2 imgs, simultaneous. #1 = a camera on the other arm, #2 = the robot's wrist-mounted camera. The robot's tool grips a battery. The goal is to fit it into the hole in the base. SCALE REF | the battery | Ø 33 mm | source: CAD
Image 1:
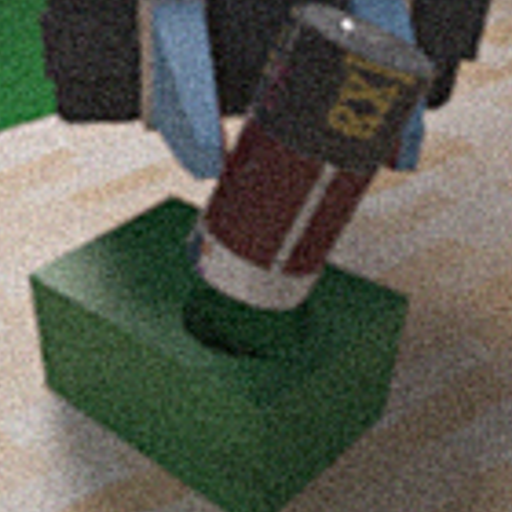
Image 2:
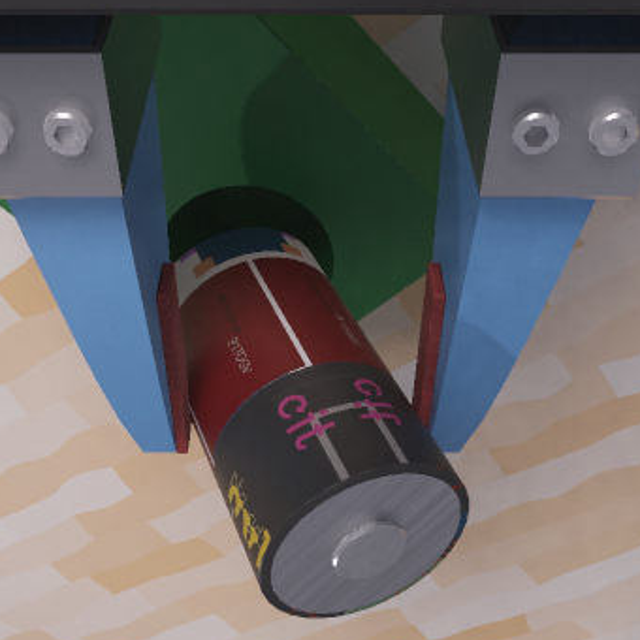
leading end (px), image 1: (246, 267)
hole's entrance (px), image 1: (246, 316)
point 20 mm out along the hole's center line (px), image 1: (250, 253)
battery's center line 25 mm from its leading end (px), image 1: (290, 184)
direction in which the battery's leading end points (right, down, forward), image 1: [-0.31, 0.72, 0.62]
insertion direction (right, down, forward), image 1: [0.06, 0.76, 0.65]
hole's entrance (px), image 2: (246, 262)
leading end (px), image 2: (238, 302)
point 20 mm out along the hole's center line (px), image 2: (239, 325)
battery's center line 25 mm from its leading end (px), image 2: (283, 387)
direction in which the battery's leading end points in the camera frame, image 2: [-0.35, -0.65, 0.68]
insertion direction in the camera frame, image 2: [0.02, -0.69, 0.73]
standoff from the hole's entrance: 14.9 mm
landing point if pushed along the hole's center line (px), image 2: (243, 256)
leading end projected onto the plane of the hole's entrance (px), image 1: (243, 314)

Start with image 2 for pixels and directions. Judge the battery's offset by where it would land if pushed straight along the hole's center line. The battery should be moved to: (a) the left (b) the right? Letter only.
b

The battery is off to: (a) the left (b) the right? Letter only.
a

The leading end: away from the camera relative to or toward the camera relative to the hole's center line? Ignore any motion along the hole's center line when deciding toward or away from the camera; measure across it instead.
toward

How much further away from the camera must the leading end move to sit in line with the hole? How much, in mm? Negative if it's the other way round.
+1.2

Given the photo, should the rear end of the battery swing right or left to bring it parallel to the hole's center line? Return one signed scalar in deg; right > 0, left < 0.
-22

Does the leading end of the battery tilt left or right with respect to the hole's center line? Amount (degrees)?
left, 22°

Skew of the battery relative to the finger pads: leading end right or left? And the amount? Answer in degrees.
left, 21°
